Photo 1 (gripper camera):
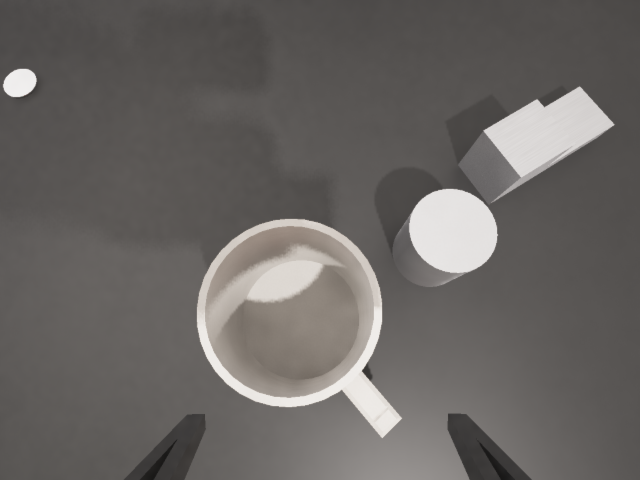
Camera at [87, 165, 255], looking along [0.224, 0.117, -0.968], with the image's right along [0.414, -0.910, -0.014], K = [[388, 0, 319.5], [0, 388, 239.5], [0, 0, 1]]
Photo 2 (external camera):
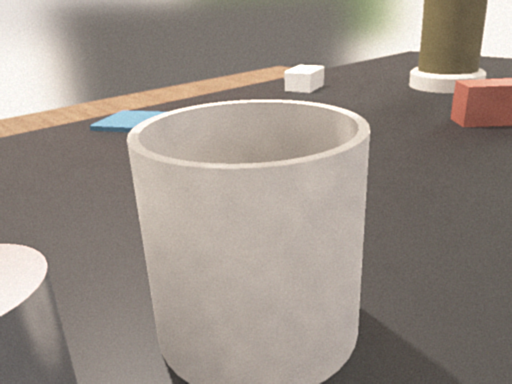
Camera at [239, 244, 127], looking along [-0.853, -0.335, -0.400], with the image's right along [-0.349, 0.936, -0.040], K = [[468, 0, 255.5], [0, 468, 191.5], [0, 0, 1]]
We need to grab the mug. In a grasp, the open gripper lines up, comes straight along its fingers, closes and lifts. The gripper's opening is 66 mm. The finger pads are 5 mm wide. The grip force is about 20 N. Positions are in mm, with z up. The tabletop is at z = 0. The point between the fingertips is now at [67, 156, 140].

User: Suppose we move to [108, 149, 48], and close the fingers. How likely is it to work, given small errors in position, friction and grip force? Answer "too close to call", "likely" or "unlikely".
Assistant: likely

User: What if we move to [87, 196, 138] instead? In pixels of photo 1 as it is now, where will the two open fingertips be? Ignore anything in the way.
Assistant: [122, 296] and [341, 295]

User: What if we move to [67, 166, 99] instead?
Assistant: [215, 387] and [388, 387]

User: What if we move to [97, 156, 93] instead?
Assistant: [274, 327] and [436, 326]

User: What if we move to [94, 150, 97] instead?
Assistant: [283, 341] and [451, 340]
